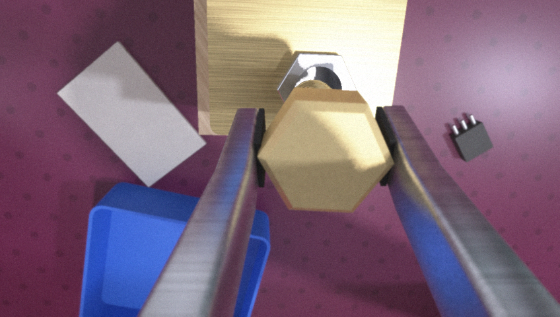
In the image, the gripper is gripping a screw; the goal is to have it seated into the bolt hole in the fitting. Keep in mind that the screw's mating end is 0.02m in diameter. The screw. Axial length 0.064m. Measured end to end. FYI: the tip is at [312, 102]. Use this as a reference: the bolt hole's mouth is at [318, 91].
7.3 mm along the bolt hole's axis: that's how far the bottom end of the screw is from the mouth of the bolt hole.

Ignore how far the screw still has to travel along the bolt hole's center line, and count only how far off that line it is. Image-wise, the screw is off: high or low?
Low
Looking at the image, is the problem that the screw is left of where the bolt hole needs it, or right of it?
It's left of it.
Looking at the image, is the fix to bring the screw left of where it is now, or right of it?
The fix is to bring it right.
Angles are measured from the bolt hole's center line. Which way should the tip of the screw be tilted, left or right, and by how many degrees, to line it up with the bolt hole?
Left, 5 degrees
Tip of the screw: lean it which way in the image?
Left
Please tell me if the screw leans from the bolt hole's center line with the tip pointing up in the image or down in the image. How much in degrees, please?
4 degrees up
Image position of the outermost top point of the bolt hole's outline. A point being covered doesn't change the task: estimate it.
[319, 66]
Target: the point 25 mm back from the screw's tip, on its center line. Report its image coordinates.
[316, 119]
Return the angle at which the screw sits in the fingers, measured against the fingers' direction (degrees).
15
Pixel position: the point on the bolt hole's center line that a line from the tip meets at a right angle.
[320, 94]
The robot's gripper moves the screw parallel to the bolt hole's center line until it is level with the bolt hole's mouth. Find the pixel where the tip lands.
[310, 99]
